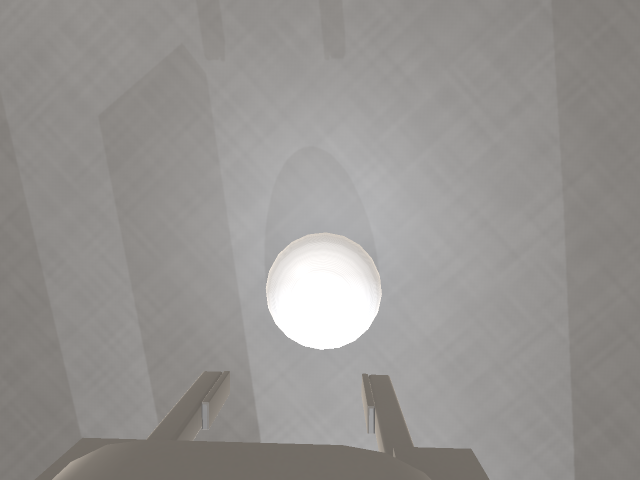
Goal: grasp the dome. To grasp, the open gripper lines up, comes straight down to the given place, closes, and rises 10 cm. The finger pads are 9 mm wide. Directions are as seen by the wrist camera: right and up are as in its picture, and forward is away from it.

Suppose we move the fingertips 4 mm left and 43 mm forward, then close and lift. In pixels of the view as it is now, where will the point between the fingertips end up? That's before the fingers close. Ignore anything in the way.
(294, 348)

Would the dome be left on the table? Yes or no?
Yes

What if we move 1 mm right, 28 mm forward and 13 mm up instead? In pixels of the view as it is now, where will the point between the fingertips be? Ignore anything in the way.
(302, 330)

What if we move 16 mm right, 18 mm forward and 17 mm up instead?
(336, 326)

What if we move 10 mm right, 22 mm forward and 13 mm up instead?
(320, 333)

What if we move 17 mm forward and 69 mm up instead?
(298, 205)
